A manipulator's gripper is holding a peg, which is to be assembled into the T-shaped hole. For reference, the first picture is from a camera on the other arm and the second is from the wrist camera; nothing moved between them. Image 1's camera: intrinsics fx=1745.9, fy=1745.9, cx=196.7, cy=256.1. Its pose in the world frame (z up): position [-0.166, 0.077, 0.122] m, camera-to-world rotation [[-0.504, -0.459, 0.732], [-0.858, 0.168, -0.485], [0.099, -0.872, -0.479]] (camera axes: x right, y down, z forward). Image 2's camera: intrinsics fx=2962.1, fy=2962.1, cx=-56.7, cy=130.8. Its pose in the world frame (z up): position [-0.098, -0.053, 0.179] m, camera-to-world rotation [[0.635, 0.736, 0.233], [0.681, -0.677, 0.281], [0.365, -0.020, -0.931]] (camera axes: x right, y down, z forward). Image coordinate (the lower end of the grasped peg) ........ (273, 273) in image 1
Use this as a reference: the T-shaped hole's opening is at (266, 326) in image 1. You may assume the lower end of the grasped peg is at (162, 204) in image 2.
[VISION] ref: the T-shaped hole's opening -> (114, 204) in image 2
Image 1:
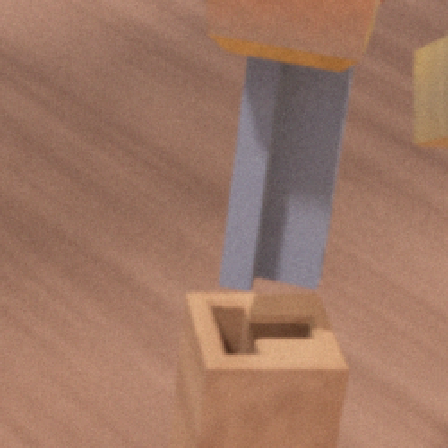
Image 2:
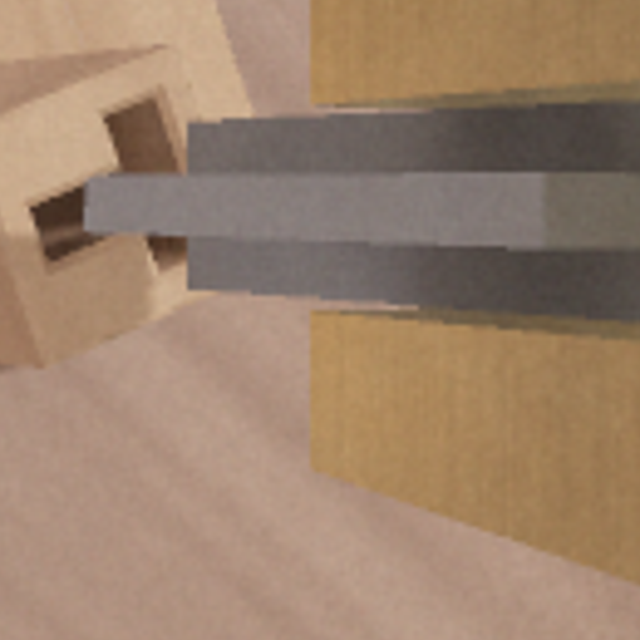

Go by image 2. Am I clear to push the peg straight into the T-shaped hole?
Not yet. Roll the peg 22° counterclockwise, as seen from its tail end. Then push it straight in.
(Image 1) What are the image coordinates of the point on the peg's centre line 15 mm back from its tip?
(294, 124)
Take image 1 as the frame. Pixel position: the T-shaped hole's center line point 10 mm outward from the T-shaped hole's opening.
(279, 232)
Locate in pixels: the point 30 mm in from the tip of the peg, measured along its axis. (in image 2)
(480, 209)
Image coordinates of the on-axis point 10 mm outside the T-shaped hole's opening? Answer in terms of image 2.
(200, 205)
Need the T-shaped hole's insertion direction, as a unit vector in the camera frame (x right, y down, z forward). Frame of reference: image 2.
[-0.36, 0.02, 0.93]
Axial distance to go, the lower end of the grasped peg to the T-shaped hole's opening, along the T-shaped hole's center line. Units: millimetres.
6 mm
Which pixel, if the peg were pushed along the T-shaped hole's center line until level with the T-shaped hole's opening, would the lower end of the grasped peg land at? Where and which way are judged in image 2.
(114, 204)
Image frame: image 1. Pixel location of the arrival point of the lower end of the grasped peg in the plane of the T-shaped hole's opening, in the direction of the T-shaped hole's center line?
(266, 327)
